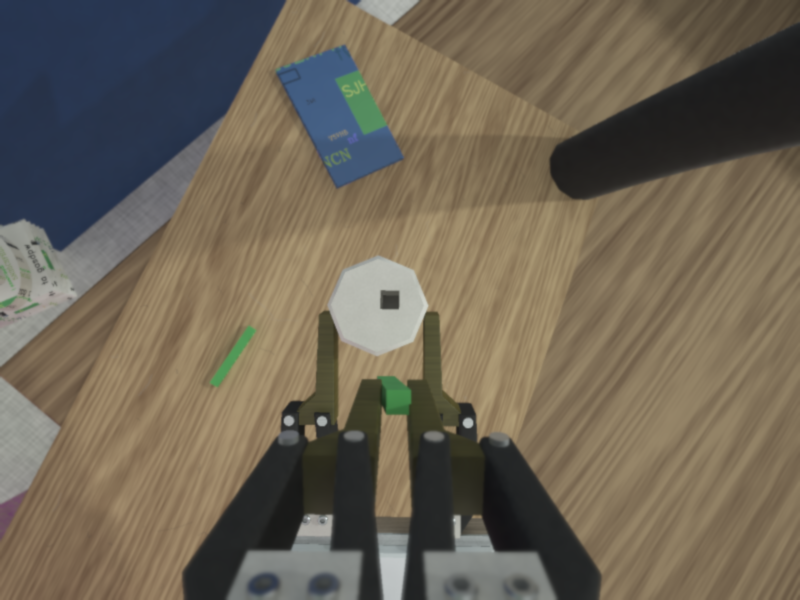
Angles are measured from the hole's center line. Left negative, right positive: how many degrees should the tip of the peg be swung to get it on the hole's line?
6°
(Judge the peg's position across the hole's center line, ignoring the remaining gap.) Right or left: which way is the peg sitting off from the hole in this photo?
left
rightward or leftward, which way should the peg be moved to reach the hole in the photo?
rightward
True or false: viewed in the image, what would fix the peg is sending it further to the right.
True
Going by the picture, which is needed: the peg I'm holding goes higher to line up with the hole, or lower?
higher
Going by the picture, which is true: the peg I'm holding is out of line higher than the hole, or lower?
lower
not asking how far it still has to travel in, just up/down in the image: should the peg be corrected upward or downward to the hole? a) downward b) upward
b
